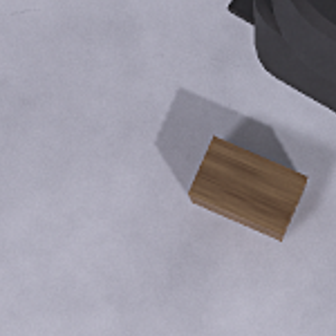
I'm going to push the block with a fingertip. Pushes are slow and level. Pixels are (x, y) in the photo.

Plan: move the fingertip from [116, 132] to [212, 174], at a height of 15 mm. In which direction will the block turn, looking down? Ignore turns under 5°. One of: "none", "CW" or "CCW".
none
